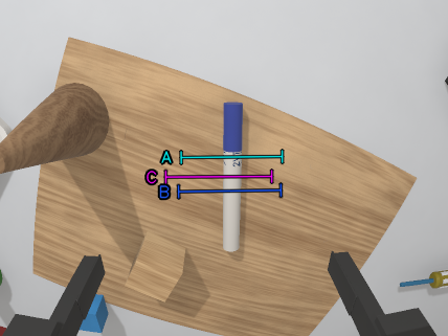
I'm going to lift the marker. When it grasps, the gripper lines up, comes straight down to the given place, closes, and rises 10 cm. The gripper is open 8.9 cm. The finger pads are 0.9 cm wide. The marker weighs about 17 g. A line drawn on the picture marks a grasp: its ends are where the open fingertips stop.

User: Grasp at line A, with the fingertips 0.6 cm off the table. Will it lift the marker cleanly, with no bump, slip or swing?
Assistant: Yes
